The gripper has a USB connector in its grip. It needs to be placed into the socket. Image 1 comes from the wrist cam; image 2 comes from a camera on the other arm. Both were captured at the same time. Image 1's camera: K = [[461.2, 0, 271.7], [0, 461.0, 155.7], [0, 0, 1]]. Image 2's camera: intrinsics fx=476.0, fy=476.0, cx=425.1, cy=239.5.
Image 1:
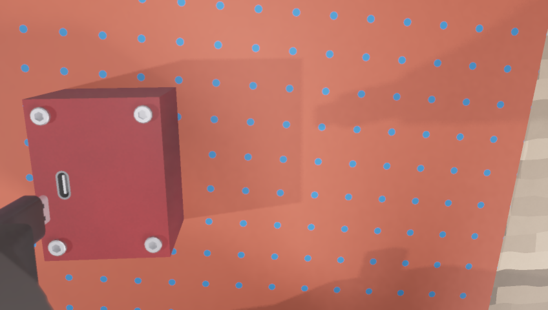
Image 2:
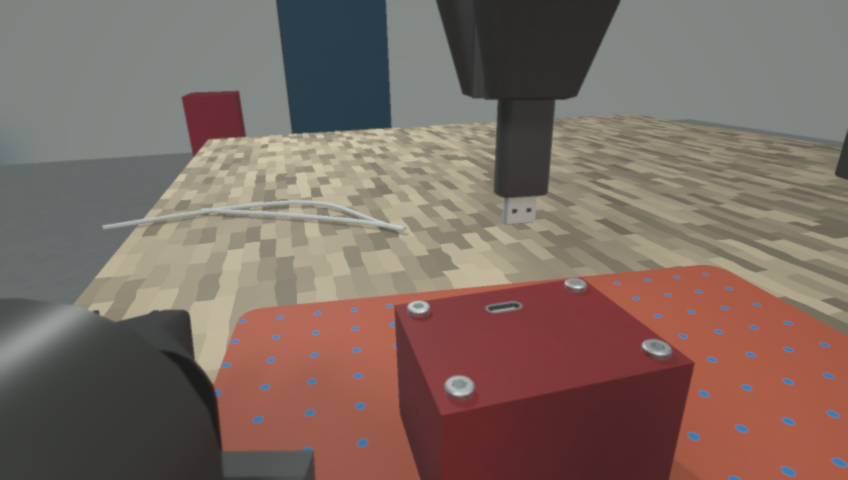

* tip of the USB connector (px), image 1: (45, 208)
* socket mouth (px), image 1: (63, 185)
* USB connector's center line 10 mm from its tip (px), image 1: (27, 220)
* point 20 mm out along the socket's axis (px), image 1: (37, 205)
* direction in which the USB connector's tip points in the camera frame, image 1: [-0.01, -0.21, 0.98]
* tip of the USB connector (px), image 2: (518, 222)
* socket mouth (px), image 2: (503, 307)
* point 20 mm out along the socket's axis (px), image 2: (507, 237)
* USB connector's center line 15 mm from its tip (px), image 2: (522, 160)
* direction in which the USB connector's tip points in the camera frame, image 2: [0.00, 0.95, 0.32]
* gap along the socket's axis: 25 mm
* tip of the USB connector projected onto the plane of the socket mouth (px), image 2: (513, 315)
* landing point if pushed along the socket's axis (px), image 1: (76, 182)
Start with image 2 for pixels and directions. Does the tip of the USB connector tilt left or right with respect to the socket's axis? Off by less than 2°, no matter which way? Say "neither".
neither
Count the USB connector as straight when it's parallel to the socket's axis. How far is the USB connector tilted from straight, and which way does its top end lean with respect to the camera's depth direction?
3 degrees, top end away from the camera
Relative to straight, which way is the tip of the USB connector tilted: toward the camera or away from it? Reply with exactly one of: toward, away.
toward
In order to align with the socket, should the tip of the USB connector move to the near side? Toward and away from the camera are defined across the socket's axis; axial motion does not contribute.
no
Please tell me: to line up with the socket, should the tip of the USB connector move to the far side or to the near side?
far side
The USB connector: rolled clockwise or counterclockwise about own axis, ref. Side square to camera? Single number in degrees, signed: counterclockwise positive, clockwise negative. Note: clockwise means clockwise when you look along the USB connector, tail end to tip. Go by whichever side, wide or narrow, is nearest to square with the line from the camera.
26
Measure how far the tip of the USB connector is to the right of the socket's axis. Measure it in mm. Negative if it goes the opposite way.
3
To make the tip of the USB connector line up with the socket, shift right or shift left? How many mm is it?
3 mm left
